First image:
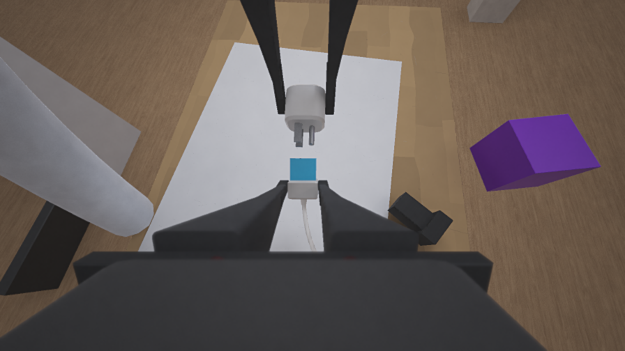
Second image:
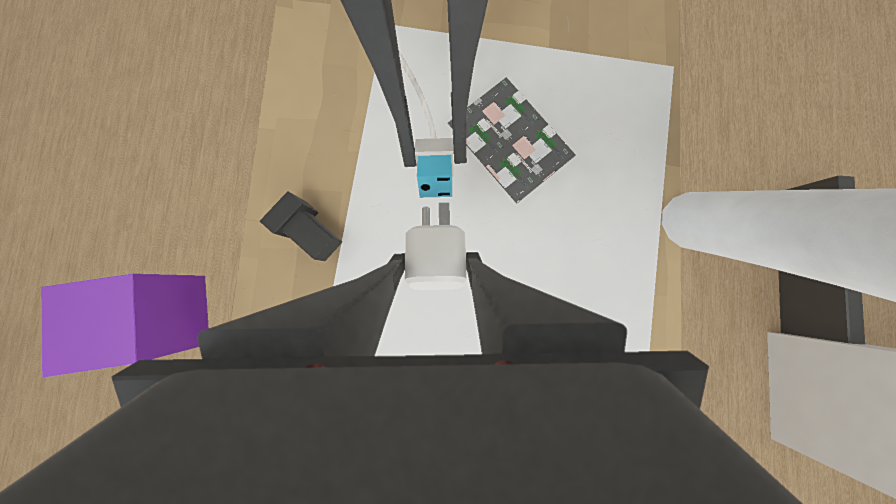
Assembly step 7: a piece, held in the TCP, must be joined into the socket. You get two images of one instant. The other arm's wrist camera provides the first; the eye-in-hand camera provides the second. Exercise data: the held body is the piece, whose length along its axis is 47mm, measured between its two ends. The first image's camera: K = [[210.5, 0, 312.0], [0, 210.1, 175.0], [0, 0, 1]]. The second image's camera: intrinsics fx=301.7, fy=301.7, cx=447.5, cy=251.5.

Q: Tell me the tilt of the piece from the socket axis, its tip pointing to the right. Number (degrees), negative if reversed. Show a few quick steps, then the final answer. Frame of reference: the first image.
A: Tip at (304, 144)
30 mm back along its center line: (305, 111)
If it were straight, that would be at (304, 108)
The difference has a component of 1.2 px to the right
At about 1.18 px/mm, that's 1.2 / 1.18 = 1.0 mm
Its back end leans asin(1.0 / 30) = 2° that way, so its tip points to the left
Final answer: -2
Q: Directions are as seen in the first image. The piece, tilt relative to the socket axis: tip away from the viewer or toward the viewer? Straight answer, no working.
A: Toward
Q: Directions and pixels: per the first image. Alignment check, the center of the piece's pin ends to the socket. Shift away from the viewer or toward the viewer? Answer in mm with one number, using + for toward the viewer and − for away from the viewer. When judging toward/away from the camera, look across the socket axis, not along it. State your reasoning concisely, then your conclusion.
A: The first image: tip at (304, 144), socket at (303, 158)
The second image: tip at (435, 207), socket at (435, 187)
Let g be the gap along the axis, d the offset away from the first image's camera, and s the offset to the right in the first image
s ≈ 0.5 mm
In the first image it looks 11.0 mm out along the axis: 1.0 g + 0.01 d = 11.0
In the second image it looks 11.9 mm out along the axis: 0.72 g + 0.69 d + 0.09 s = 11.9
Solving: g = 10.9 mm, d = 5.8 mm
Final answer: 5.8
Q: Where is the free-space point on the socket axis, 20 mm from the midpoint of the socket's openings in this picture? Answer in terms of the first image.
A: (303, 133)
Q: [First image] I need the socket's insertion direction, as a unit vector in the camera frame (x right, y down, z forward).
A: [-0.01, 1.00, 0.10]
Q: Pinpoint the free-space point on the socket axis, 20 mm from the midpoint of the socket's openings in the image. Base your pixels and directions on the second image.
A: (435, 213)
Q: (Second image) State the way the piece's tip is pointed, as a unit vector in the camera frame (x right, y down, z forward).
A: [-0.02, -0.96, 0.27]
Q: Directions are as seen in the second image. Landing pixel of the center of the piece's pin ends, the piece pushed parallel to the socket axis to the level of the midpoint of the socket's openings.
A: (435, 193)
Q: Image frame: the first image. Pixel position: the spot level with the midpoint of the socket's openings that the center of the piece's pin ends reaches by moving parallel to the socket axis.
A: (304, 158)
